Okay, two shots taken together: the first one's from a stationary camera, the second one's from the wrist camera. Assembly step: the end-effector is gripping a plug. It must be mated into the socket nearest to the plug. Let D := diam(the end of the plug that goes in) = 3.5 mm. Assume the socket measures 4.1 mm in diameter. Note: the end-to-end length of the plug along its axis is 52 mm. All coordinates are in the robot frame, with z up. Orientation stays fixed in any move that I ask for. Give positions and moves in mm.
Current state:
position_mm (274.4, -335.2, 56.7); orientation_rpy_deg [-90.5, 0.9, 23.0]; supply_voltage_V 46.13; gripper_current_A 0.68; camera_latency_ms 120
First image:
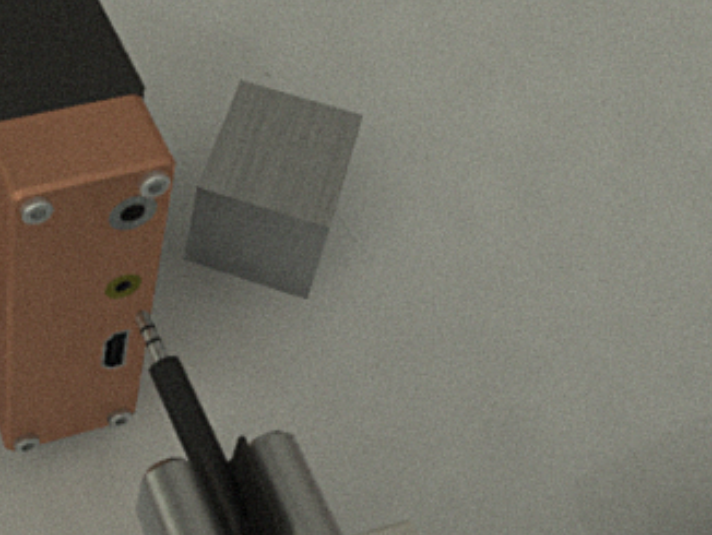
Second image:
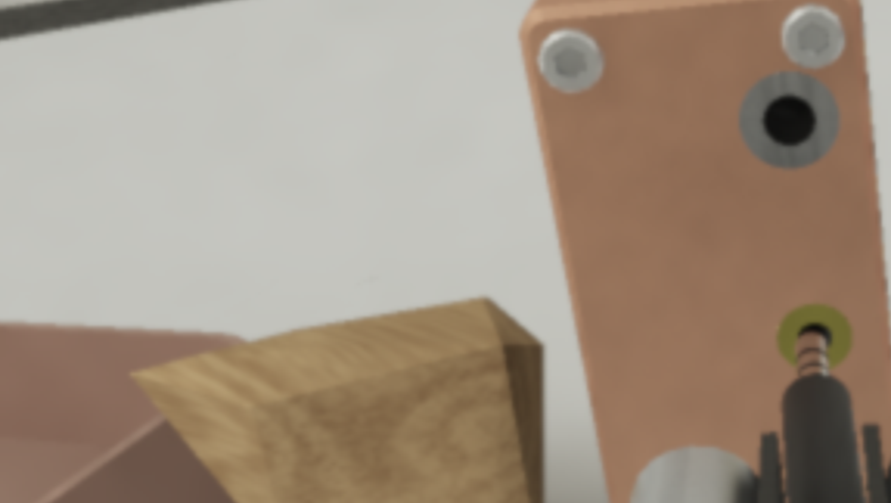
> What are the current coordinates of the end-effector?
(274.4, -335.2, 56.7)
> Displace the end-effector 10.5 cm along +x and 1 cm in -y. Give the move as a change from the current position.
(105.0, -10.0, 0.0)
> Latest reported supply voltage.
46.13 V
